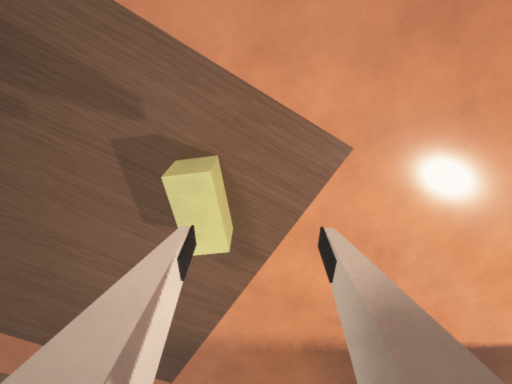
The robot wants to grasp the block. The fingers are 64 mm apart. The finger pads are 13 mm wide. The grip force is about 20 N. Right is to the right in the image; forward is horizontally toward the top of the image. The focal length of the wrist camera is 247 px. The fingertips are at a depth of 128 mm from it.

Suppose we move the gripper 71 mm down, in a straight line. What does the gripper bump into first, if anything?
The block
